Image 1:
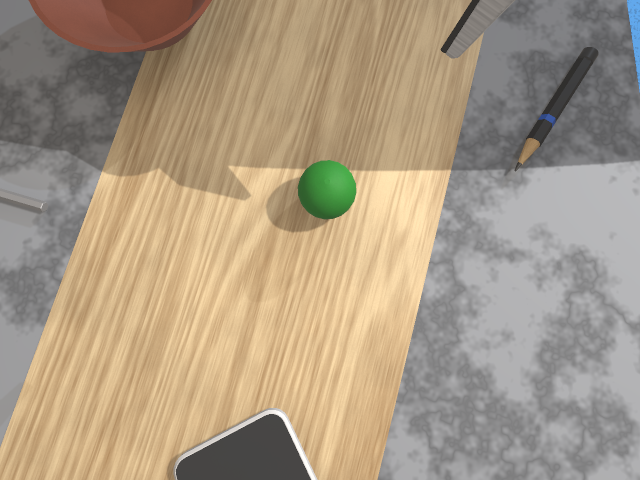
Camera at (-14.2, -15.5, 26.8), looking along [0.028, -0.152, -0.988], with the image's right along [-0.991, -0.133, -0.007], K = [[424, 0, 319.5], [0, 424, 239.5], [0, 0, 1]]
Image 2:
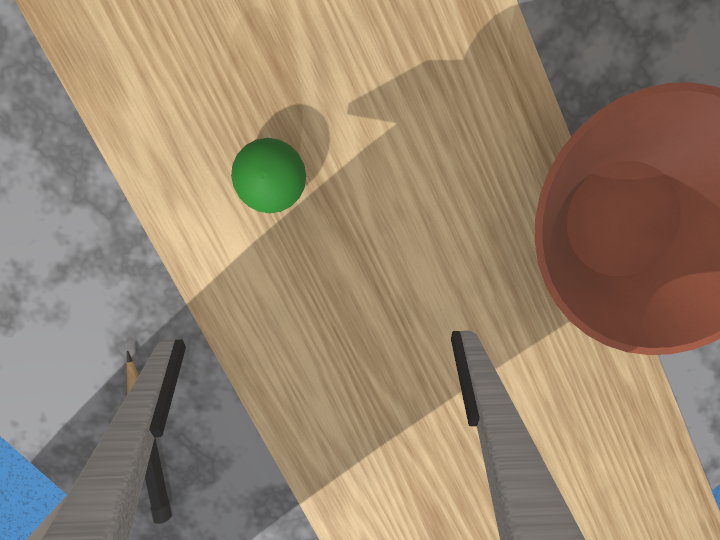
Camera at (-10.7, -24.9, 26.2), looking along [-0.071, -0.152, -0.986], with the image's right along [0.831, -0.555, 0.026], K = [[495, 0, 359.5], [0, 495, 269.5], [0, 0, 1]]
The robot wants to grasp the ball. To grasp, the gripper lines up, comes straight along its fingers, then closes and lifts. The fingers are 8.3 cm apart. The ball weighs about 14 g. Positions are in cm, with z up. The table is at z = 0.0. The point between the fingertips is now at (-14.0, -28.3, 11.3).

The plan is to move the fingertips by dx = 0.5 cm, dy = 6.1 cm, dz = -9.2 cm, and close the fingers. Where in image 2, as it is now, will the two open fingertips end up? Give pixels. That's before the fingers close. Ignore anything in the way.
(178, 174) and (353, 170)

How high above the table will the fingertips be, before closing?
2.1 cm

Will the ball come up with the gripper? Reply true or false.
true

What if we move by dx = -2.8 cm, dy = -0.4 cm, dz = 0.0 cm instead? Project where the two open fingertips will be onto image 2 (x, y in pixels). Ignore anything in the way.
(119, 400) and (382, 391)

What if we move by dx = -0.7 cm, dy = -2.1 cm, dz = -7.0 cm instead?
(249, 339) and (430, 334)

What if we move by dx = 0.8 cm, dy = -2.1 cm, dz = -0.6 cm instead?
(251, 375) and (503, 367)

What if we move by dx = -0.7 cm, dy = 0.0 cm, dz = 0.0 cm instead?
(167, 354) and (433, 345)

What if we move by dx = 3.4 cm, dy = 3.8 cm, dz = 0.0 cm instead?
(199, 178) and (480, 172)

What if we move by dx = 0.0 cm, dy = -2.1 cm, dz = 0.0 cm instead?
(225, 396) and (486, 387)

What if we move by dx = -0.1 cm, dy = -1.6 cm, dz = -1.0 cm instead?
(221, 373) and (468, 365)

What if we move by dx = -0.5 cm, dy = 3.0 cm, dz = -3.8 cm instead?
(157, 255) and (376, 249)
